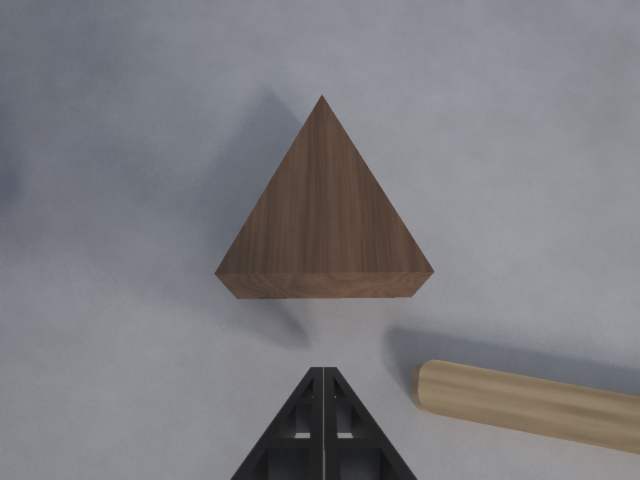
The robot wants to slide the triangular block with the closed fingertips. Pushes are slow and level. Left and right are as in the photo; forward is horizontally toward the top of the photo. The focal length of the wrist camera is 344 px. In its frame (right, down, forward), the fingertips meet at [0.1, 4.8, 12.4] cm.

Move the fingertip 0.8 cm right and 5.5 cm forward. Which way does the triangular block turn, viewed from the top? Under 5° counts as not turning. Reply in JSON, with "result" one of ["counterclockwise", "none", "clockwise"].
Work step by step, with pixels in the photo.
The push goes from [323, 373] to [341, 236].
In the photo, it goes mostly up.
The center of mass is at [323, 223]. Projected to the push's height, it's at [323, 229].
The push's line passes right of the center of mass.
Pushing up, right of the center of mass, turns it counterclockwise.
Answer: {"result": "counterclockwise"}
